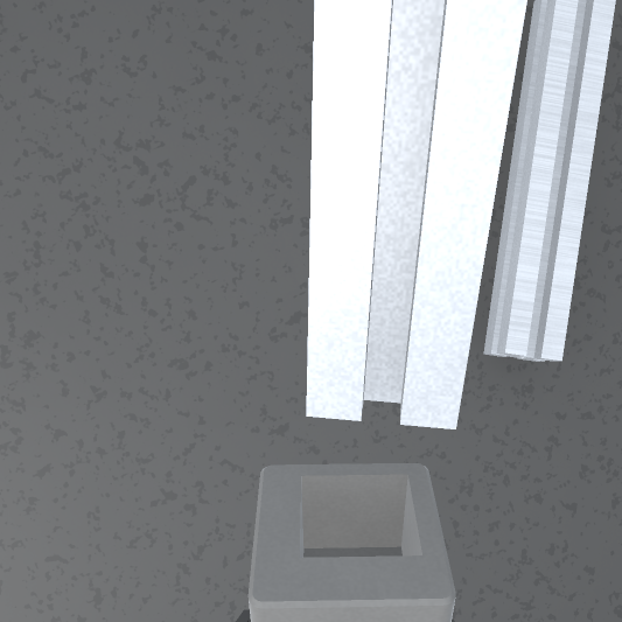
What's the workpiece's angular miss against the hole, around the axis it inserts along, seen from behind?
7 degrees clockwise
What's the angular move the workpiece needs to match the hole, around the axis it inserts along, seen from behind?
7 degrees counterclockwise
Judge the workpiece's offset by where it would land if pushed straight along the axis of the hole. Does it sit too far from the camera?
No.
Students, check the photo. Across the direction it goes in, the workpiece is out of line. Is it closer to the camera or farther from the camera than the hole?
Closer
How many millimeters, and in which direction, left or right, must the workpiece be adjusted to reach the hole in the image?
3 mm, left
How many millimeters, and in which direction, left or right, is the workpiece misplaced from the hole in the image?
3 mm, right
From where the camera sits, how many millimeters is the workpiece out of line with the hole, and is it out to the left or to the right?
3 mm, to the right
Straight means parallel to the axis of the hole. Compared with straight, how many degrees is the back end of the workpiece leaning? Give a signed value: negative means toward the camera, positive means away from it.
+4°
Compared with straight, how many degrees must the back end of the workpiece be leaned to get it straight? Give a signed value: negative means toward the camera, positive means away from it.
-4°
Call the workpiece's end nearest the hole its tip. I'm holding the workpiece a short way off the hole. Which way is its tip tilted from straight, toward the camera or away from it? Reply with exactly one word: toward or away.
toward
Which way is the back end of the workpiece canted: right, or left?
It's canted right.
